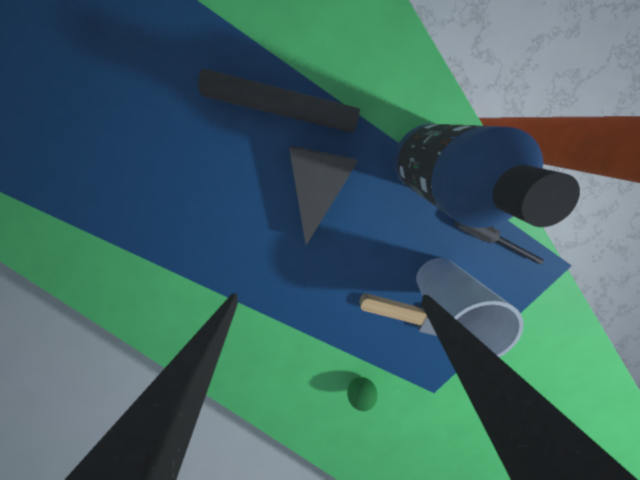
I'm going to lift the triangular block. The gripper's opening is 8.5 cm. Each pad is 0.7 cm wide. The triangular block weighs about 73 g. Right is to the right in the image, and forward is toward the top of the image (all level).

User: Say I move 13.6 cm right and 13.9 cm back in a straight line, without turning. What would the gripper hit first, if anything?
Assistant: Nothing
